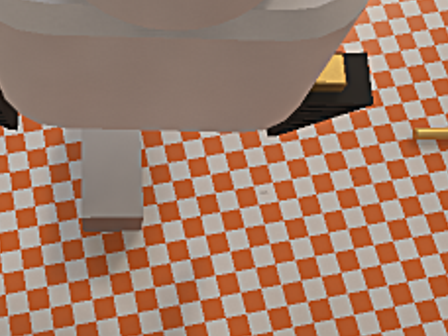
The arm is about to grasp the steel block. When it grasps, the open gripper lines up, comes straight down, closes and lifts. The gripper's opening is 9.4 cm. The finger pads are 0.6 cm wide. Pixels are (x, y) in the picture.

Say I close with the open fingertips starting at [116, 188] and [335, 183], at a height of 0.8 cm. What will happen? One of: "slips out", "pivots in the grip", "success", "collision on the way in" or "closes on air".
collision on the way in
